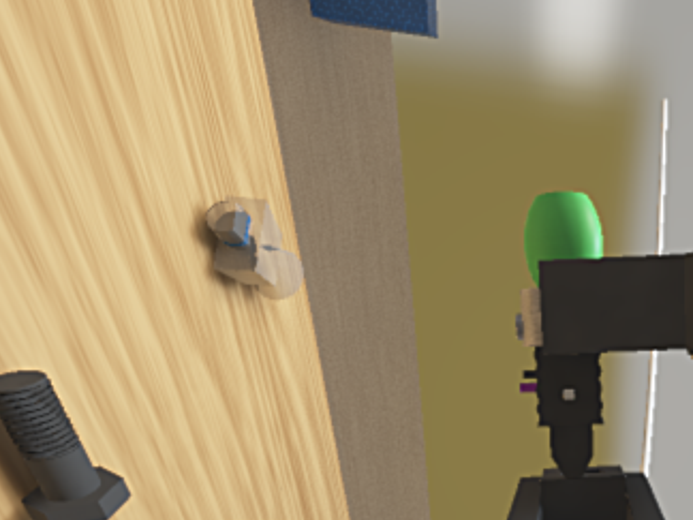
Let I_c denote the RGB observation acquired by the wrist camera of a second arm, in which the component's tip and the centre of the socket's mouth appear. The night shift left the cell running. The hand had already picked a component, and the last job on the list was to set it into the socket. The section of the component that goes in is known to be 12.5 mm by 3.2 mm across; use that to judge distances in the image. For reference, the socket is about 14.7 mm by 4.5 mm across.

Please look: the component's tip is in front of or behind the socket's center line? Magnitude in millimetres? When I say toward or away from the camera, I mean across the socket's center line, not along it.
Hard to tell from this view: probably between 9.0 mm in front and 4.0 mm behind. I'd look again from closer, or from another side.
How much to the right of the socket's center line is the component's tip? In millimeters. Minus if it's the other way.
-2.8
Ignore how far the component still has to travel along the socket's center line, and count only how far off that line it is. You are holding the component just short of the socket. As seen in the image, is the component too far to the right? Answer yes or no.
No
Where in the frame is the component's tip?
(573, 476)
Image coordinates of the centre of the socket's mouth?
(582, 471)
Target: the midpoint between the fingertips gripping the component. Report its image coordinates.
(546, 312)
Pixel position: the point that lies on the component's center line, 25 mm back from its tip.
(569, 391)
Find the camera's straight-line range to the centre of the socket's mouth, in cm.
16.1 cm
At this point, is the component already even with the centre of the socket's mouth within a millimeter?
yes
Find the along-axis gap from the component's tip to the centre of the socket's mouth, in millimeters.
0.2 mm
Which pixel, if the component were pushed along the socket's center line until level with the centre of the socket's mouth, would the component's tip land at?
(573, 477)
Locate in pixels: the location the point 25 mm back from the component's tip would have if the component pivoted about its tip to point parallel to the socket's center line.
(569, 391)
